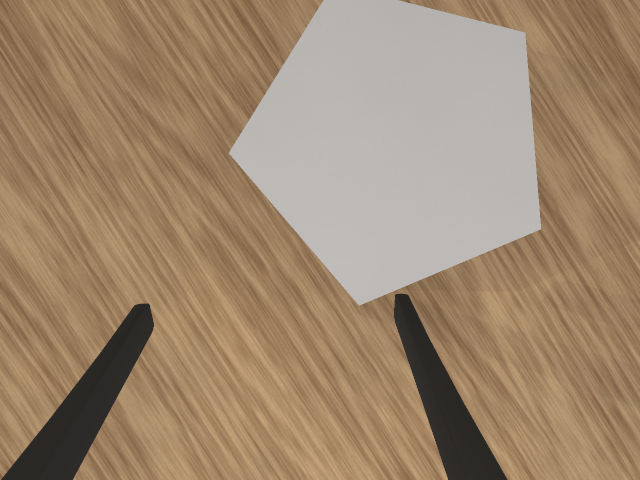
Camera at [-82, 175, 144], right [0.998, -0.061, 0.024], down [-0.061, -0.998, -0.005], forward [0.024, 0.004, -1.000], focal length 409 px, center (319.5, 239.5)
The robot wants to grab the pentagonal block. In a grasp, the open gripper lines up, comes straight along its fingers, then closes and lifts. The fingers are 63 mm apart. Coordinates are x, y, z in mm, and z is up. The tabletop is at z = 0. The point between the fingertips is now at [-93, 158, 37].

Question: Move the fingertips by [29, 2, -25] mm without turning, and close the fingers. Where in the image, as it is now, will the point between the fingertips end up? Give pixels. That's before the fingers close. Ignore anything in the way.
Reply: [369, 285]

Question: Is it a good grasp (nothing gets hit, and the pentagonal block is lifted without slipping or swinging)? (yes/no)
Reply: no
